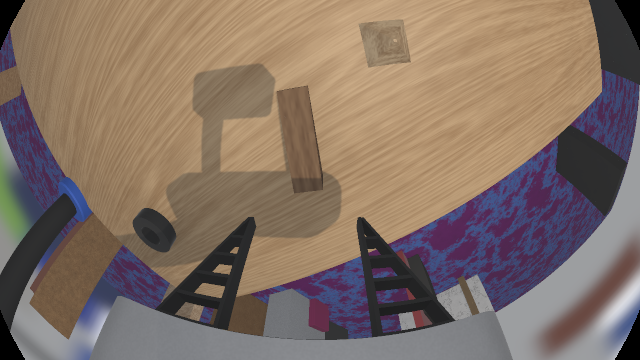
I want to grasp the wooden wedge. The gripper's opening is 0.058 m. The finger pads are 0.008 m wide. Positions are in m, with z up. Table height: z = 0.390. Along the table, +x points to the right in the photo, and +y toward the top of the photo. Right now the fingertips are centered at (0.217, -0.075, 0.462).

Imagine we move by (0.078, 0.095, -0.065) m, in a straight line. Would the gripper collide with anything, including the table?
Yes.

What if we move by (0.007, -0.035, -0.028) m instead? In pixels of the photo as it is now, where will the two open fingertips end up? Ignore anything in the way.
(280, 231) and (356, 231)

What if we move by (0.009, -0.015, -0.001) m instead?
(273, 239) and (368, 239)

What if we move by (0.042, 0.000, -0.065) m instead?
(326, 167) and (395, 167)

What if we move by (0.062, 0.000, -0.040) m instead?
(354, 184) and (427, 183)

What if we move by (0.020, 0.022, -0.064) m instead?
(298, 143) and (374, 143)

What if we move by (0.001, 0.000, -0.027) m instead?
(266, 194) and (353, 194)

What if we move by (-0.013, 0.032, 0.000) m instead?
(221, 173) and (336, 171)

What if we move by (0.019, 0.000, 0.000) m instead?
(287, 223) and (389, 221)
